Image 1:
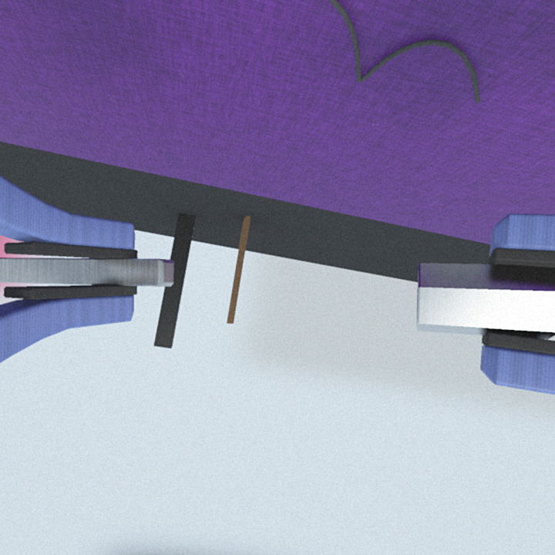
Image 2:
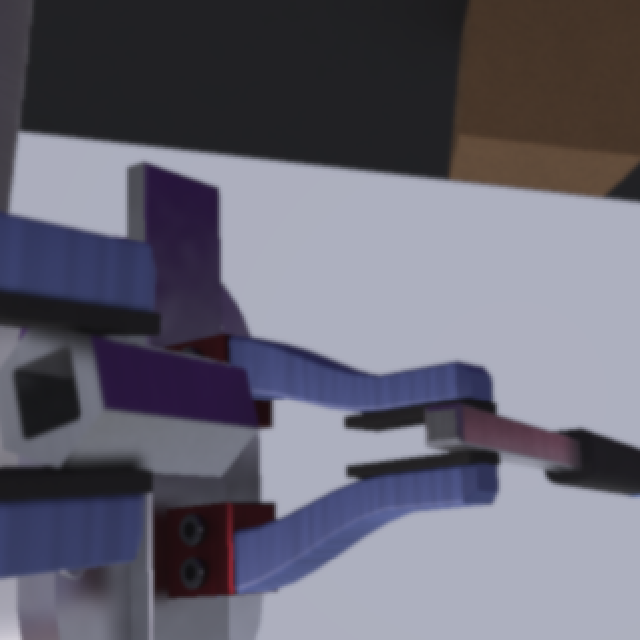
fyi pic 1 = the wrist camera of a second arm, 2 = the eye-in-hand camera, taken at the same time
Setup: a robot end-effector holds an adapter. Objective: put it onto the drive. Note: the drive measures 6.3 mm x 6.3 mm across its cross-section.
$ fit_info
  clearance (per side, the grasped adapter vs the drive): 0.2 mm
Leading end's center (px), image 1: [417, 297]
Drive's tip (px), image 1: [168, 272]
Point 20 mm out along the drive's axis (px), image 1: [250, 274]
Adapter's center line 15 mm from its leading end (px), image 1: [505, 301]
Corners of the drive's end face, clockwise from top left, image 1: [163, 261], [174, 261], [174, 283], [162, 284]
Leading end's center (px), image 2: [210, 415]
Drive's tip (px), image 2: [442, 425]
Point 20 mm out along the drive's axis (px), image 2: [384, 411]
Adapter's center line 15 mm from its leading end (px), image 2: [106, 401]
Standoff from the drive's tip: 55 mm
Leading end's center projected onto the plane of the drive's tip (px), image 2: [422, 453]
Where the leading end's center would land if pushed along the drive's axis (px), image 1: [160, 290]
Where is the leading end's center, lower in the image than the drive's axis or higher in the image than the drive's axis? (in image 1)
Lower
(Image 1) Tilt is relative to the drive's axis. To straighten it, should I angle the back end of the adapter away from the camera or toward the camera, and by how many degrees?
Away from the camera, 3 degrees
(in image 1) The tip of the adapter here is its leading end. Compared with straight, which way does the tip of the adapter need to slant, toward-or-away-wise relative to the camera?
Toward the camera
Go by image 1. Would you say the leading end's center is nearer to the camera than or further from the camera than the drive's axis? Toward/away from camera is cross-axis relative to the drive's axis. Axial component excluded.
Nearer
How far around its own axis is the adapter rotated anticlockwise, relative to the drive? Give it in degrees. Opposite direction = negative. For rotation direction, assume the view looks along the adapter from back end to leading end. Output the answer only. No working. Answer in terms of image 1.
11
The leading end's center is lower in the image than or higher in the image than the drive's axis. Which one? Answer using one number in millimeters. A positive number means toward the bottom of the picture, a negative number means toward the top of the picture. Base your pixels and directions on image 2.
5
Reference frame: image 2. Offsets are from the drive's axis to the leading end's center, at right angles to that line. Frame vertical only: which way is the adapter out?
Toward the bottom
